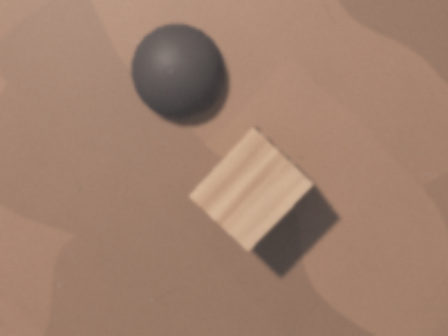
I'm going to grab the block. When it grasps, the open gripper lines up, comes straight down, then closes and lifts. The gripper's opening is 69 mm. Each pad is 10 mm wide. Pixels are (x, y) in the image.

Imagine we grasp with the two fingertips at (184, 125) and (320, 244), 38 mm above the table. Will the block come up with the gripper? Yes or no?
No
